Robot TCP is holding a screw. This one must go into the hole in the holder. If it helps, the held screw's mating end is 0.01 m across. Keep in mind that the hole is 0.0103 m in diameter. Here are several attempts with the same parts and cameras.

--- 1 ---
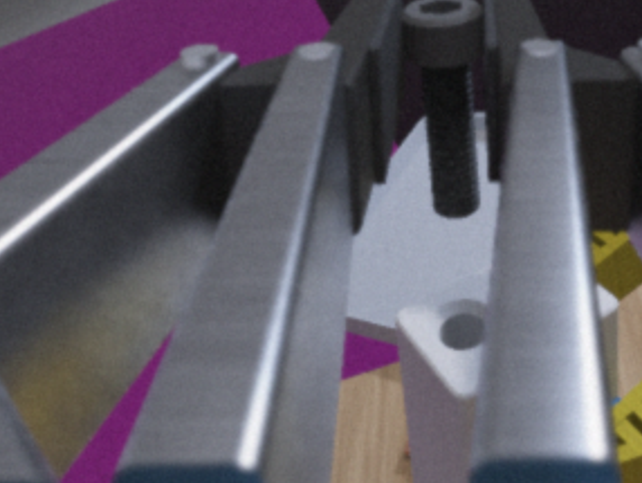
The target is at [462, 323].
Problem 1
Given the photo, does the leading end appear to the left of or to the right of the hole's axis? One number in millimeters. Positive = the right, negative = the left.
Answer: +0.8
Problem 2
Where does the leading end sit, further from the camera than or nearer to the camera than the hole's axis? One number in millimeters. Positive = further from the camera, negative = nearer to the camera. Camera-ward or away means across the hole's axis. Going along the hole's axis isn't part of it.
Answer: +4.1

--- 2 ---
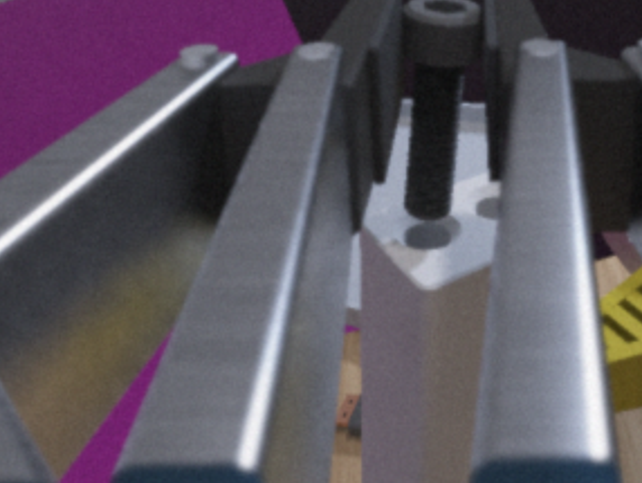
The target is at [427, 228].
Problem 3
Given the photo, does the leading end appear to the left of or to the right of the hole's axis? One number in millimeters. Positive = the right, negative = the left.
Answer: 0.0
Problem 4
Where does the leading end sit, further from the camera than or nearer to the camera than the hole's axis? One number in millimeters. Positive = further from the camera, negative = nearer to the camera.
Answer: -3.0

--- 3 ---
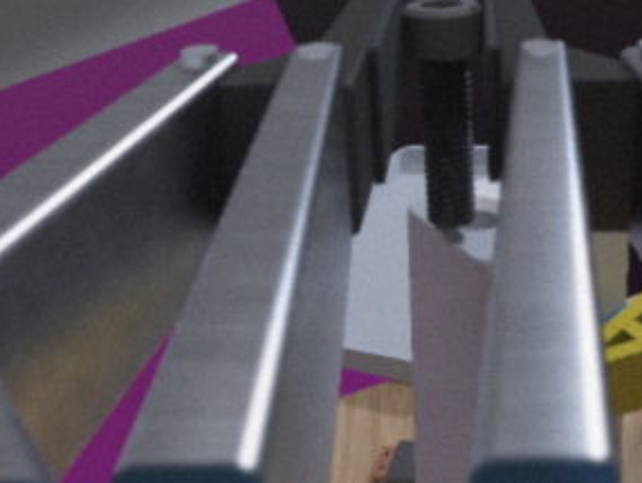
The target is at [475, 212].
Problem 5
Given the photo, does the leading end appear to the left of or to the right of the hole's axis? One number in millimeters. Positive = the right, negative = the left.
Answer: -4.9
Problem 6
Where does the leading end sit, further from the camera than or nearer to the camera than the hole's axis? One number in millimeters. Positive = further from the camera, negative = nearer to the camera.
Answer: -7.5
